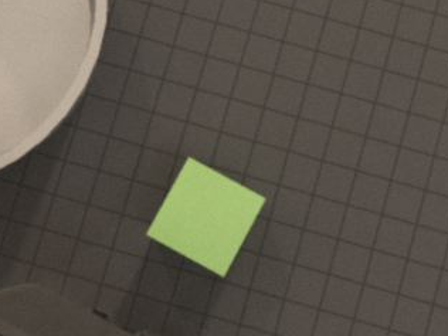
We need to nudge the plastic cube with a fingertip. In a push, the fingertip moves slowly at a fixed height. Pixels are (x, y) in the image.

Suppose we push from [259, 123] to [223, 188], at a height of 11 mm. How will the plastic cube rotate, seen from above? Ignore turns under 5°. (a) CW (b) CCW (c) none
c
